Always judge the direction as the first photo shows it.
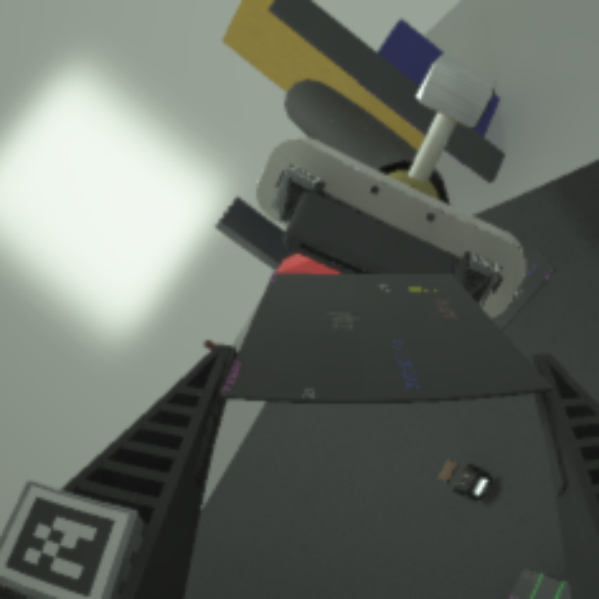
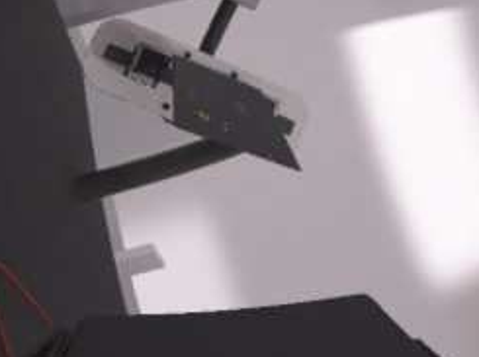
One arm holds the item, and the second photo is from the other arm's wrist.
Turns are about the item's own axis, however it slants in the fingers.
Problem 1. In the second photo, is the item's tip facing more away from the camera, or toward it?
toward
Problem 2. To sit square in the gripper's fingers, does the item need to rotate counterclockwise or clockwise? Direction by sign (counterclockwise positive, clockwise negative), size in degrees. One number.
-1
